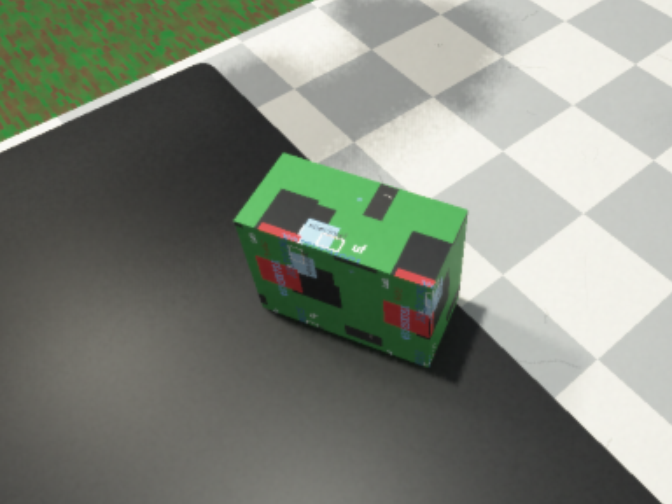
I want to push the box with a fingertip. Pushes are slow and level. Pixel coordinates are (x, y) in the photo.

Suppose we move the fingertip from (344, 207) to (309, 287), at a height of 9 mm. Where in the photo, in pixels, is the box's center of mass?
(357, 262)

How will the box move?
It slides, and turns counterclockwise by about 50° (seen from above).
